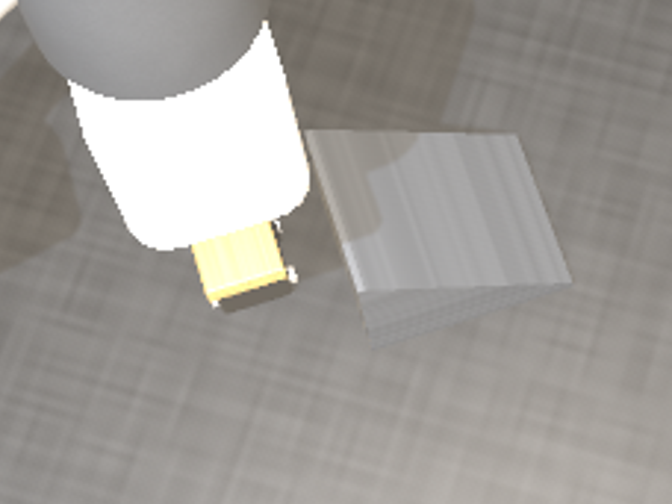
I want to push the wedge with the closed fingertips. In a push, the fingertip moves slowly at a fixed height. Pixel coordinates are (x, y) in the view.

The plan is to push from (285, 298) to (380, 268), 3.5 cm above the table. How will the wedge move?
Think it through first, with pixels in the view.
In the view, it goes mostly right.
The center of mass is at (413, 230). Projected to the push's height, it's at (409, 202).
The push's line passes below the center of mass.
Pushing right, below the center of mass, turns it counterclockwise.
Answer: It slides, and turns counterclockwise by about 15° (seen from above).
